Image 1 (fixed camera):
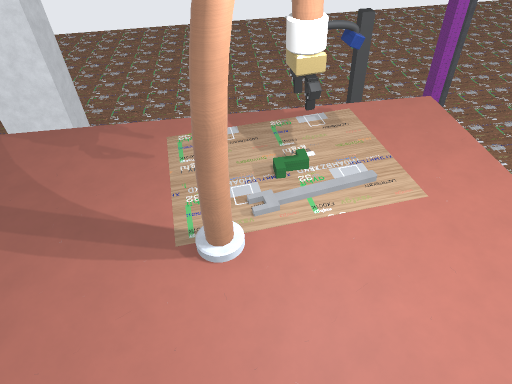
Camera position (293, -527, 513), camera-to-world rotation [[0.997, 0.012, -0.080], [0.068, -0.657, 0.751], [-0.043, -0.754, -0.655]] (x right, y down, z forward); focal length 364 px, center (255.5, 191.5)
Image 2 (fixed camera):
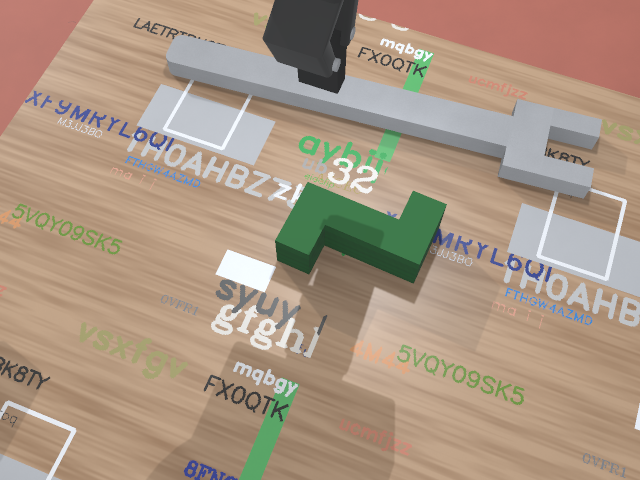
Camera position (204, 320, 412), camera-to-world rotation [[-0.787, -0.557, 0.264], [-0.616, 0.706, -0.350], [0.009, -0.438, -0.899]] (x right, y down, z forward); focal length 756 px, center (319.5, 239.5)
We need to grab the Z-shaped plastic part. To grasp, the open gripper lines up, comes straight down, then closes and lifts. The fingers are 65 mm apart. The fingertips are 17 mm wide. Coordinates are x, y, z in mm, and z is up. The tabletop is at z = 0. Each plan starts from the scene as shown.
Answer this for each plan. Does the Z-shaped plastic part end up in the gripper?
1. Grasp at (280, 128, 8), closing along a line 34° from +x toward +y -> No
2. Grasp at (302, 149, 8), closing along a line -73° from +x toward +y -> Yes
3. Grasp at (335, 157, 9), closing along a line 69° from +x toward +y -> No
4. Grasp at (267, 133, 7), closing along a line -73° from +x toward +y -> Yes
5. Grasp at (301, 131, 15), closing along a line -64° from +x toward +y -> Yes
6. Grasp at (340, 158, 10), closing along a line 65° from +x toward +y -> No
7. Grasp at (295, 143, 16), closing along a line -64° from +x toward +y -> Yes
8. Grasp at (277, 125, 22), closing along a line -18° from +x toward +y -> Yes
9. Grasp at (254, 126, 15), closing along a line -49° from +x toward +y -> No
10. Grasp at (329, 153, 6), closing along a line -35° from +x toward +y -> Yes
